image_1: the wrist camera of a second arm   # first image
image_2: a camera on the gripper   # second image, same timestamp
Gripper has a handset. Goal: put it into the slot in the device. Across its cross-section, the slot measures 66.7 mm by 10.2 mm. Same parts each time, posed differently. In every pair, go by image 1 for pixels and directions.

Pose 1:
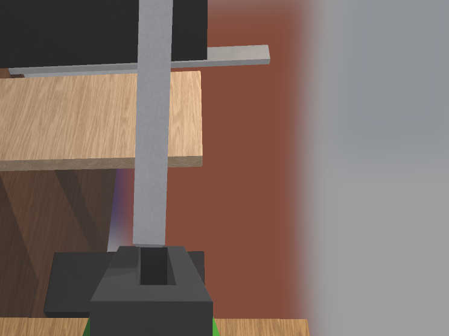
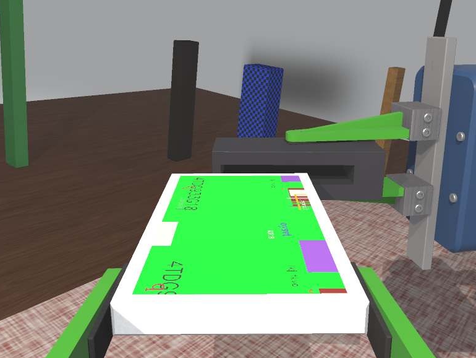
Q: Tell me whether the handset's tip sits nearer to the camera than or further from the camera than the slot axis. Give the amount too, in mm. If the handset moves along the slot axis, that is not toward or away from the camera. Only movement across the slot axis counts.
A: 23.7 mm further
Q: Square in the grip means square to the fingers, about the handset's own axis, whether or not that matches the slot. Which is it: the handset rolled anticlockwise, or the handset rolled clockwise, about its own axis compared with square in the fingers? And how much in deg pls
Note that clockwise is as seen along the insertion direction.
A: 0°
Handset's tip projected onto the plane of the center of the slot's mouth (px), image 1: x=149, y=250
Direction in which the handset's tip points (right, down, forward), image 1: [-0.03, 1.00, 0.09]

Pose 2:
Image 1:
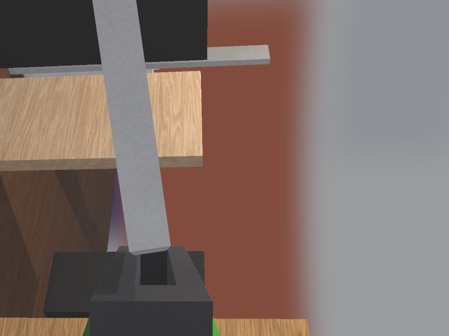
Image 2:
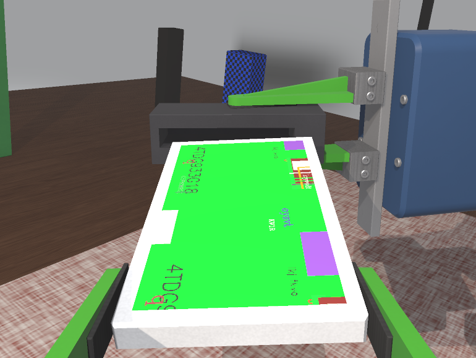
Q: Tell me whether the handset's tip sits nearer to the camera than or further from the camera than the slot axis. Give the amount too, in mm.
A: 7.6 mm nearer
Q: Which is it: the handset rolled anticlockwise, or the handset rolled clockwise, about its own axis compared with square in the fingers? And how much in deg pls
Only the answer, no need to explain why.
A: 3° anticlockwise
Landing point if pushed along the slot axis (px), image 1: x=145, y=266
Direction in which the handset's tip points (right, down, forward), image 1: [0.14, 0.99, 0.06]

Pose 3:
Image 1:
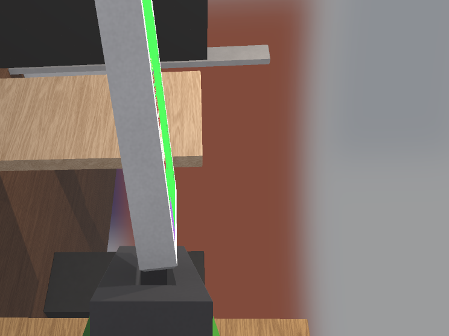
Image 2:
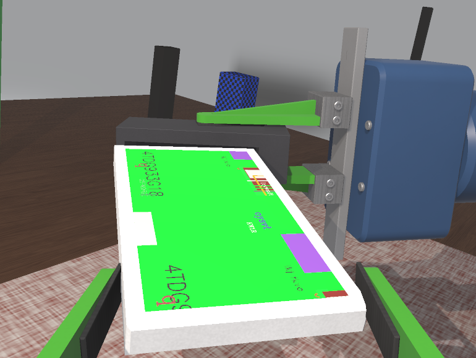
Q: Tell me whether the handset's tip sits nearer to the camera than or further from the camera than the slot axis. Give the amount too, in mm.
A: 1.9 mm further
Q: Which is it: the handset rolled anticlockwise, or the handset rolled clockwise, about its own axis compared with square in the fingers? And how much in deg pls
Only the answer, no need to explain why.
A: 8° clockwise
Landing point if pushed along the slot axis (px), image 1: x=161, y=260
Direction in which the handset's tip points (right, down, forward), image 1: [0.13, 0.93, 0.33]

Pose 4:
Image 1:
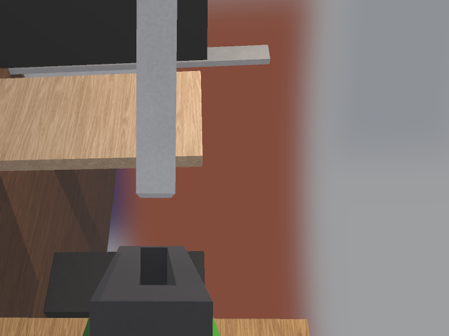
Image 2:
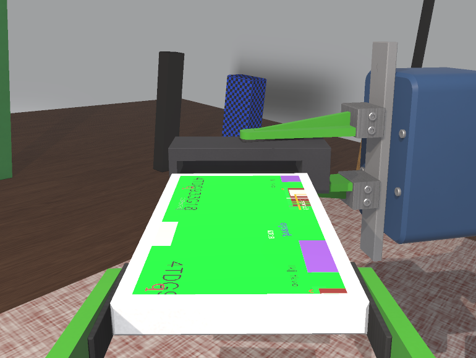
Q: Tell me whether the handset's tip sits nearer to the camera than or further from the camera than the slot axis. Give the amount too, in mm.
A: 0.0 mm
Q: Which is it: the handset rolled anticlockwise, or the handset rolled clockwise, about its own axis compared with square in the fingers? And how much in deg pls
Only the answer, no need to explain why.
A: 0°
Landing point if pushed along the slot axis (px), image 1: x=154, y=261
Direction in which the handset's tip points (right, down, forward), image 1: [-0.01, 1.00, 0.06]

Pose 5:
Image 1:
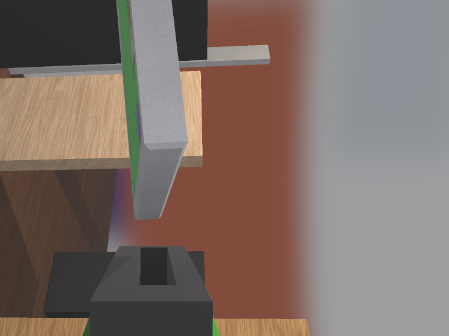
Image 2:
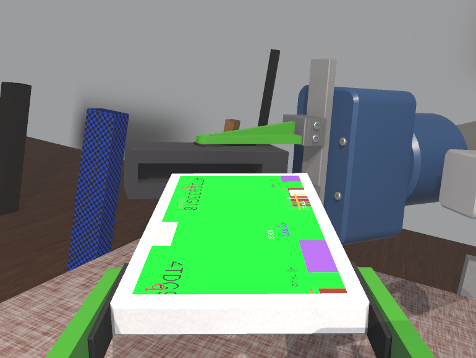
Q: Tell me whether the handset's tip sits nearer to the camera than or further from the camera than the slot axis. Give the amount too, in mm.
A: 13.4 mm nearer
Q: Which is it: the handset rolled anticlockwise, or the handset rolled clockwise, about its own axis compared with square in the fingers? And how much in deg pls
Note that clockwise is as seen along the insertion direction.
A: 0°
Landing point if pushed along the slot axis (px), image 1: x=154, y=269
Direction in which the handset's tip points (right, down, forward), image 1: [0.09, 0.97, -0.24]
